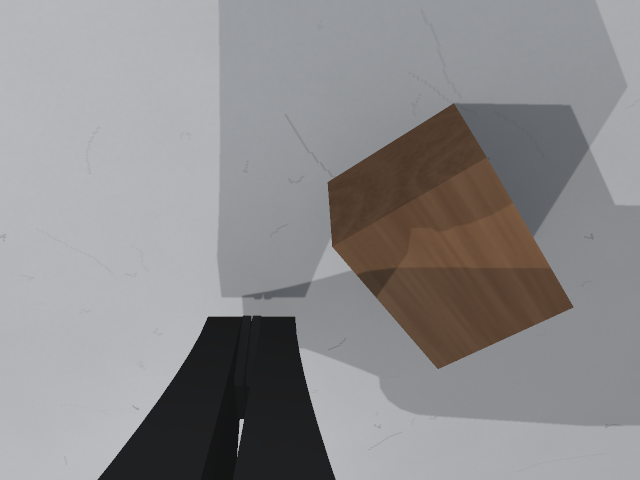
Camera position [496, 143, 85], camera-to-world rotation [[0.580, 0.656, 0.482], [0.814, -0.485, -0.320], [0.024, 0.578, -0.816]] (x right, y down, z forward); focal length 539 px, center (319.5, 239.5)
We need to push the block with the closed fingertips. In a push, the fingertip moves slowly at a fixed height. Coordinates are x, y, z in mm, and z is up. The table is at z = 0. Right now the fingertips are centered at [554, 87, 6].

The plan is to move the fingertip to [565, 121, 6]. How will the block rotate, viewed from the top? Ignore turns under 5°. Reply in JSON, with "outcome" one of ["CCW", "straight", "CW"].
{"outcome": "CCW"}
